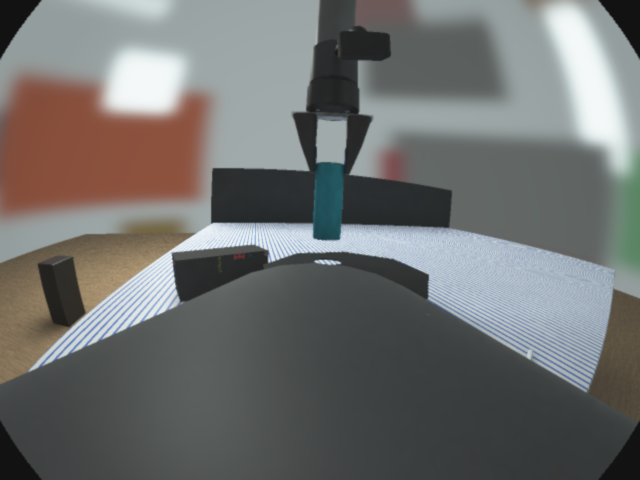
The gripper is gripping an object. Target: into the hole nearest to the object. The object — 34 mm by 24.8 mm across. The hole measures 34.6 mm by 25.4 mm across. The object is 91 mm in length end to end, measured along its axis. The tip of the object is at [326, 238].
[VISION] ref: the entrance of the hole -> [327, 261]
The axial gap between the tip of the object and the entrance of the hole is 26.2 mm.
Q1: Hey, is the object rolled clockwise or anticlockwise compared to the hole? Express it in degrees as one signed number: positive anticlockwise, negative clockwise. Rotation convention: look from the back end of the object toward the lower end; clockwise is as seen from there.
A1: +2
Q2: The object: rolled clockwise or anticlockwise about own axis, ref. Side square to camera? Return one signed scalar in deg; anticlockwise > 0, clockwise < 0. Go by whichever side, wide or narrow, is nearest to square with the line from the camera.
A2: 0
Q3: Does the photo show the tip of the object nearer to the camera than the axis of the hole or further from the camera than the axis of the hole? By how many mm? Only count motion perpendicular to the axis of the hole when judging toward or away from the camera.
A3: Unclear from this view: probably between 3 mm nearer and 17 mm further. I'd look again from closer, or from another side.
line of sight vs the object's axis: 80 degrees
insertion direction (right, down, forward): [-0.05, 0.98, 0.17]
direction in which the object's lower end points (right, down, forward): [-0.05, 0.98, 0.17]
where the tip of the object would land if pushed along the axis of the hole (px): [325, 259]
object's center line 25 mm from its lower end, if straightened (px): [327, 218]
